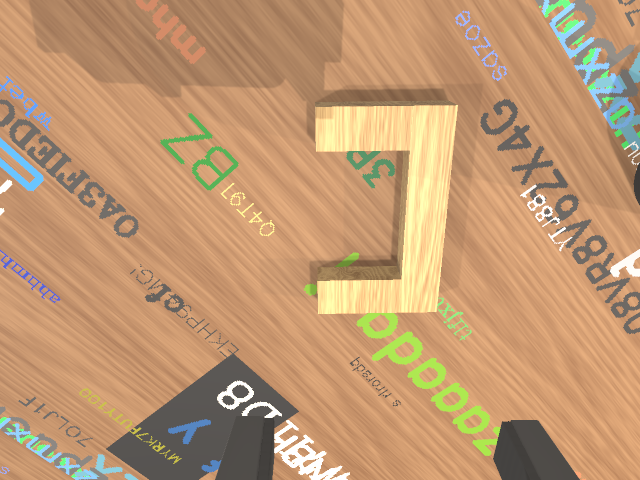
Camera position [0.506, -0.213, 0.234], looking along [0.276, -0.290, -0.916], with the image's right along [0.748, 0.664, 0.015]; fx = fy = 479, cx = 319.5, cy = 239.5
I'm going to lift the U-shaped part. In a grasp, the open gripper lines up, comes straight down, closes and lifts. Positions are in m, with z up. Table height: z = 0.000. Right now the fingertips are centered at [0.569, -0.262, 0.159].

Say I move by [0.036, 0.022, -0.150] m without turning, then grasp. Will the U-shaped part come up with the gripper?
Yes.

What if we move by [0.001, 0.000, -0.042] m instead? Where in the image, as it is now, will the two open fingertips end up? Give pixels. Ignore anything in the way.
[286, 324] and [447, 327]

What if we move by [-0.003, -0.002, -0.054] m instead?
[275, 299] and [425, 302]

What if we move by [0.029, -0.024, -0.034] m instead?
[306, 443] and [459, 445]

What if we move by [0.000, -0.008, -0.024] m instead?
[260, 382] and [439, 385]
